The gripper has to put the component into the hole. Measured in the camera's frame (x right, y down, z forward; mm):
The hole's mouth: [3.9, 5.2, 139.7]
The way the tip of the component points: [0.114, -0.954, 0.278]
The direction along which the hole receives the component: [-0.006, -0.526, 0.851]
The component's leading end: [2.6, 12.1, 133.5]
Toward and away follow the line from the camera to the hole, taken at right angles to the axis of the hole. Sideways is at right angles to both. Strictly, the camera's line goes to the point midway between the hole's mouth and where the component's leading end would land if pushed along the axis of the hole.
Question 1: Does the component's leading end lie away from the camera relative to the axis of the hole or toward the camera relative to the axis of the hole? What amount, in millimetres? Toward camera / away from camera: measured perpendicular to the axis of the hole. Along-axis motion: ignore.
away, 2.5 mm
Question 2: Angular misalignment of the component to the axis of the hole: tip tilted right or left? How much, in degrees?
right, 9°
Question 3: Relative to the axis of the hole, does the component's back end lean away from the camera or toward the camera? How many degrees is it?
away, 42°
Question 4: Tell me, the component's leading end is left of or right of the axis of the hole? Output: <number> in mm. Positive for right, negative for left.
-1.5
